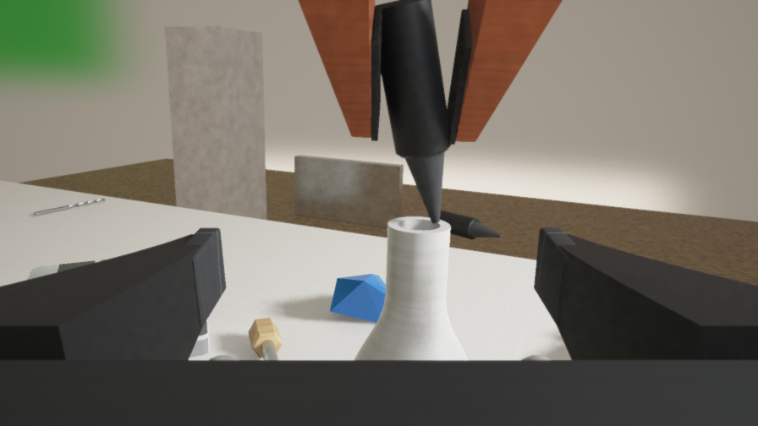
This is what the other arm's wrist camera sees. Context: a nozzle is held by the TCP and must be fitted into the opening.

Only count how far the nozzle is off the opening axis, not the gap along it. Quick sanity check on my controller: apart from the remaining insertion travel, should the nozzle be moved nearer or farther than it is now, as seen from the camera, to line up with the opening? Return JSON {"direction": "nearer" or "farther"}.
{"direction": "nearer"}

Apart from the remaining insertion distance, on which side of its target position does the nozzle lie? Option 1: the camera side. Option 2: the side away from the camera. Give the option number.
2

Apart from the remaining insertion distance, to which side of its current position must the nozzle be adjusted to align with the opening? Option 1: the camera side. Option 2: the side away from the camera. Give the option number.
1

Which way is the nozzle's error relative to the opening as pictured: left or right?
Right

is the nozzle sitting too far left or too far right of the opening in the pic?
too far right

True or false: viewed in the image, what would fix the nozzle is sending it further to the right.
False

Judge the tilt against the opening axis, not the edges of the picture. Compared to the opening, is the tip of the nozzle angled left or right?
Right.

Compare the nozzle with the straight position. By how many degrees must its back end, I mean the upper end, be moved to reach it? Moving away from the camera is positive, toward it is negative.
+7°

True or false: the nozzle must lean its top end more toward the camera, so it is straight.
False
